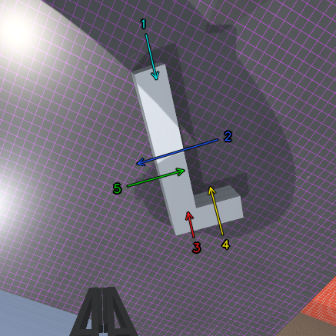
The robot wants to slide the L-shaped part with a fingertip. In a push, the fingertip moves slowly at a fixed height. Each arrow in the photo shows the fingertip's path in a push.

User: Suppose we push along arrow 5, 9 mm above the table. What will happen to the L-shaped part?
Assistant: It slides, and turns counterclockwise by about 20° (seen from above).
